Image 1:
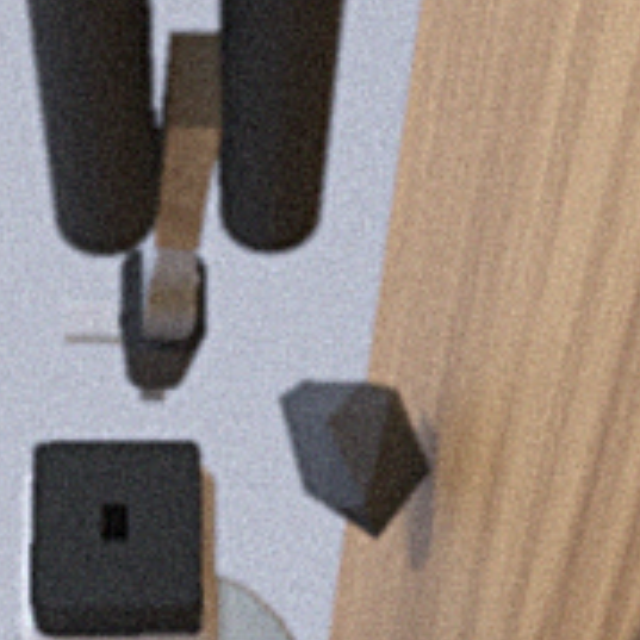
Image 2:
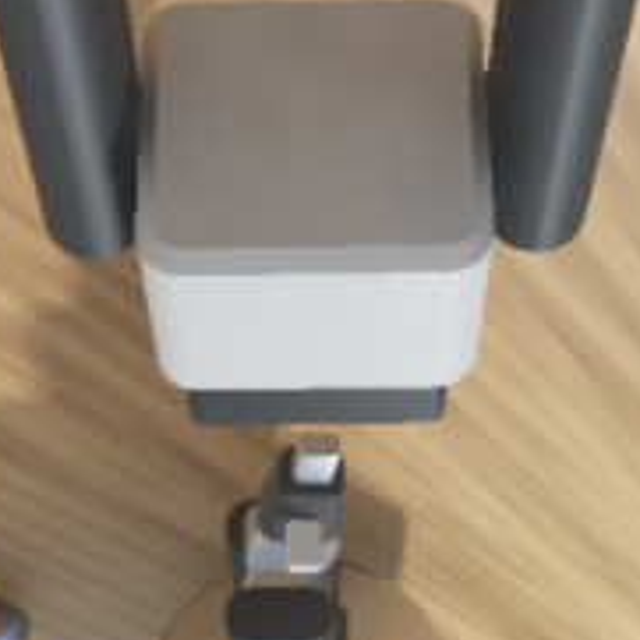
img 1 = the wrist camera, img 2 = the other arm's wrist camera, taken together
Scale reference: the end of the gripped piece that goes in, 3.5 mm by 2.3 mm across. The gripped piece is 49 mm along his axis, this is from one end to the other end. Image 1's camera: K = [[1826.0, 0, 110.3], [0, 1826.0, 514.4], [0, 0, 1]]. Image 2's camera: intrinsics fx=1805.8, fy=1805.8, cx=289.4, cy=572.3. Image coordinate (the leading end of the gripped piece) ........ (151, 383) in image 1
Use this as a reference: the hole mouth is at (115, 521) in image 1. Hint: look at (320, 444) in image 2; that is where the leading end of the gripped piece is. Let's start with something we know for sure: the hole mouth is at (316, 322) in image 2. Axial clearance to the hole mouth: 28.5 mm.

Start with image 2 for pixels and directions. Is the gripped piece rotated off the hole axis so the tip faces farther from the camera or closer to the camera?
Closer
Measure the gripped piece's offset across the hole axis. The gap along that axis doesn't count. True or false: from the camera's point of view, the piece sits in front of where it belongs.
False
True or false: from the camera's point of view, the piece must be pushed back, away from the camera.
False
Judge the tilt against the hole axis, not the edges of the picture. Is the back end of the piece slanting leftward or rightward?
It slants leftward.
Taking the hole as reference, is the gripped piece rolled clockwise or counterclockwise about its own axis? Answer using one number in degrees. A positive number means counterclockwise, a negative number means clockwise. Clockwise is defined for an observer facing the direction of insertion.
0
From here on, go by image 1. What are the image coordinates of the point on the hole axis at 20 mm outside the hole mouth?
(106, 431)
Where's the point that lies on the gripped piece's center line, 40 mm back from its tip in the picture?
(183, 155)
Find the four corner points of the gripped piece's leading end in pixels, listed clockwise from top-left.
(137, 363), (165, 363), (165, 403), (137, 403)
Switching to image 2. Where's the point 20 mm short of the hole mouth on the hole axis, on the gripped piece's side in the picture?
(317, 444)
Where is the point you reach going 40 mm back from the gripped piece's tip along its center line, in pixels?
(277, 580)
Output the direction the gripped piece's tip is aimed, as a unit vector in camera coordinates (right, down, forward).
[0.10, -0.30, -0.95]
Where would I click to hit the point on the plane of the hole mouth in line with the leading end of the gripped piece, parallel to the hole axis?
(318, 272)
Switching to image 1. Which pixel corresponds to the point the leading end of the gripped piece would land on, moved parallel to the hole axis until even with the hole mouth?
(158, 518)
